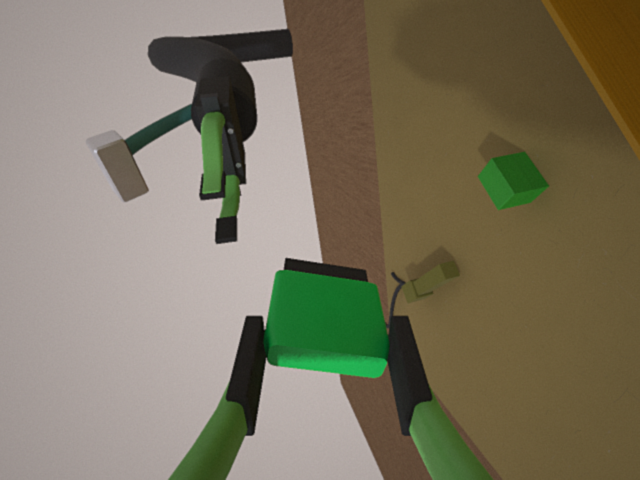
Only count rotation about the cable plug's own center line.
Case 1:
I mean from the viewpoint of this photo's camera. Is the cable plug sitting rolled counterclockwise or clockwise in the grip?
Clockwise

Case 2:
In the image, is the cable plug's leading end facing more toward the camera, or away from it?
Away
